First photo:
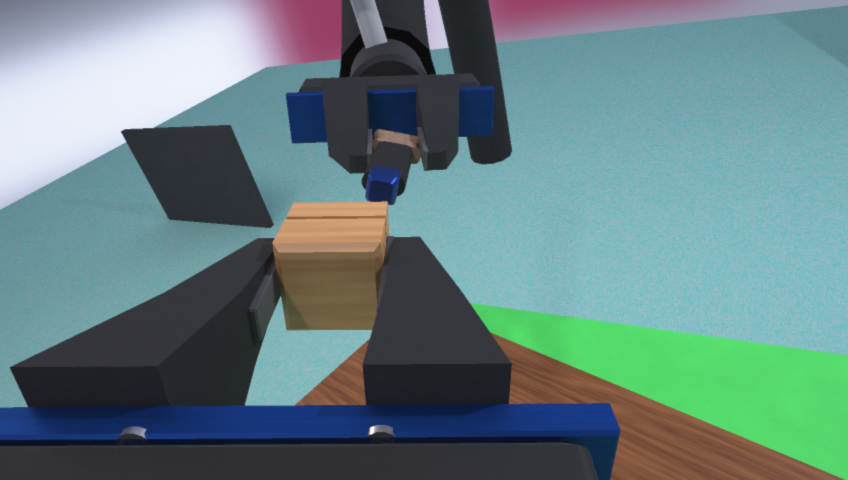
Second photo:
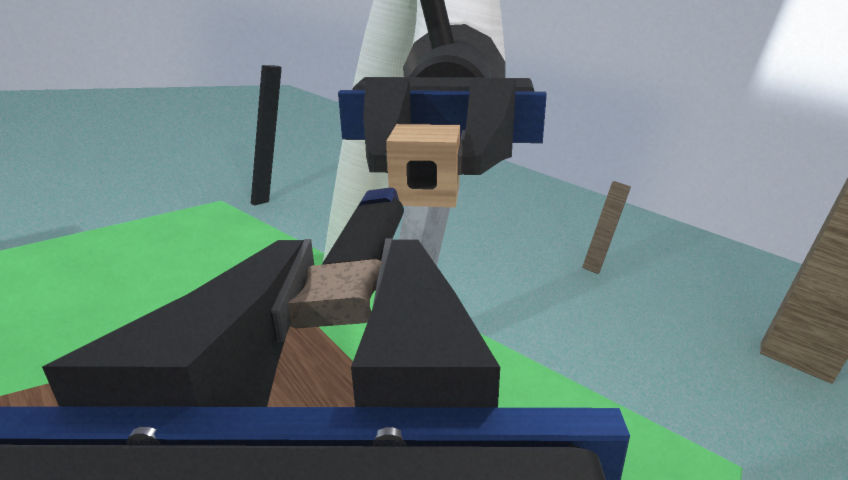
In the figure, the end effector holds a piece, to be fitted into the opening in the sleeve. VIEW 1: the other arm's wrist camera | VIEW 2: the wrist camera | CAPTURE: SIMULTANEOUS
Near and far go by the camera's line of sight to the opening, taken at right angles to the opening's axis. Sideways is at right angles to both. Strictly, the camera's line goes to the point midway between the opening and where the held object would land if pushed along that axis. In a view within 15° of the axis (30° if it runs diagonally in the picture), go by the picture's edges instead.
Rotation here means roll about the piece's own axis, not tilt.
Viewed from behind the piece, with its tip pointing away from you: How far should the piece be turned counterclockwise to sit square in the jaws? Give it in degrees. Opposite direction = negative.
-11
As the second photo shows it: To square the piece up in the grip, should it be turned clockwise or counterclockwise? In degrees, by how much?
clockwise, 11°
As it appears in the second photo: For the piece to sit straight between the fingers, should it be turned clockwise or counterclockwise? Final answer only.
clockwise
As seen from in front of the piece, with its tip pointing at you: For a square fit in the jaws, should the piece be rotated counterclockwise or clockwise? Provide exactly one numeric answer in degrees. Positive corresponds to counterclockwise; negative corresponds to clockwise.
11
